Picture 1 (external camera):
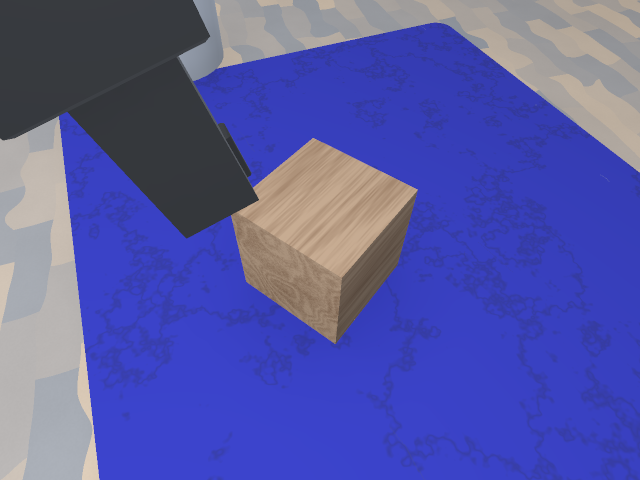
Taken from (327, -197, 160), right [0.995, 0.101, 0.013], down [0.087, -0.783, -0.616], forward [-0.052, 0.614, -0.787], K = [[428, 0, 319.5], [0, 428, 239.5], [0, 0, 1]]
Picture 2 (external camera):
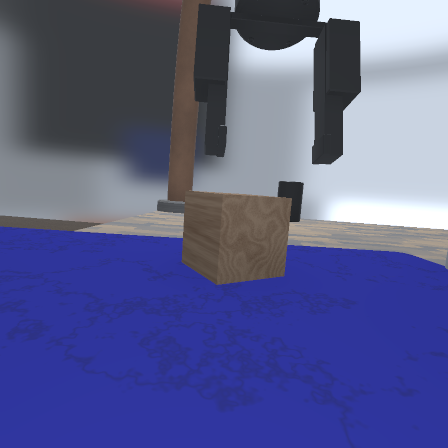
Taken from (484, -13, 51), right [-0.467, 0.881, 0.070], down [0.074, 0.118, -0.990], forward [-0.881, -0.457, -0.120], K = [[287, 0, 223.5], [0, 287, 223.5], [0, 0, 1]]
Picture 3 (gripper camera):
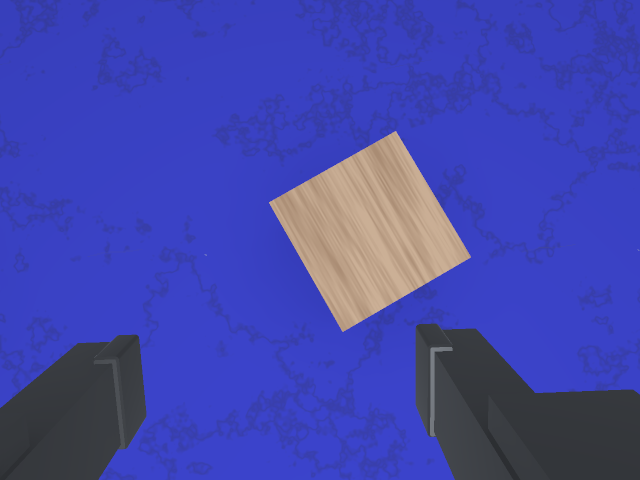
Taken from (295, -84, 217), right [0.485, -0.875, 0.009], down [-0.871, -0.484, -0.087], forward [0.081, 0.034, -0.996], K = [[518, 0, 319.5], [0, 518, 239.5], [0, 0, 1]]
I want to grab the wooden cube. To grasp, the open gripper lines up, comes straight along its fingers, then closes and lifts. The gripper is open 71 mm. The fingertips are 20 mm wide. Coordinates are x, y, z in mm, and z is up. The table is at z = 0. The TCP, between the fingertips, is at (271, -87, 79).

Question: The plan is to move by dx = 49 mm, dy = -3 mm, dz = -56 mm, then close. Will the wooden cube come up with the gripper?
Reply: Yes

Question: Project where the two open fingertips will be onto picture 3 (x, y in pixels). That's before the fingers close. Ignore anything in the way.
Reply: (267, 238) and (455, 231)

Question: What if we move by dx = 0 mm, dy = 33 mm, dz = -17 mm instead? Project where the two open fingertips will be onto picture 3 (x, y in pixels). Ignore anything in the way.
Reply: (66, 311) and (307, 303)

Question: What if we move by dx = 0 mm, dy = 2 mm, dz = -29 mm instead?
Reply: (167, 356) and (391, 348)
